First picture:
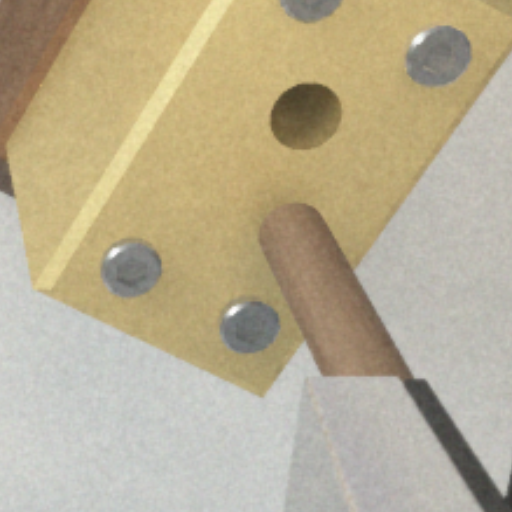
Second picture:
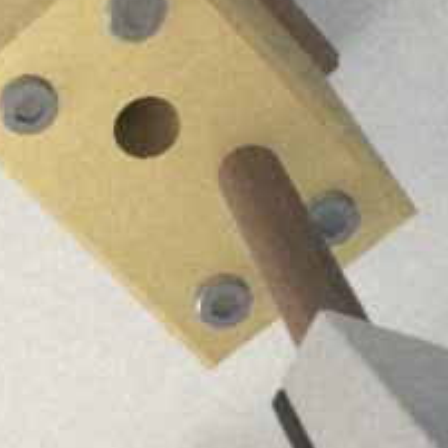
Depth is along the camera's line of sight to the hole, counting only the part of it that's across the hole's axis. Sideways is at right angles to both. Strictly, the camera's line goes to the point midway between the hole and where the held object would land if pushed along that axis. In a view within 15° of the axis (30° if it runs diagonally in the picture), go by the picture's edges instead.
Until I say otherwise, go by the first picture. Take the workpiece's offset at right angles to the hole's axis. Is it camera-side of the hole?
No.
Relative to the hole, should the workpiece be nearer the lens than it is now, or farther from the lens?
Nearer
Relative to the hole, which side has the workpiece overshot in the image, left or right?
Left
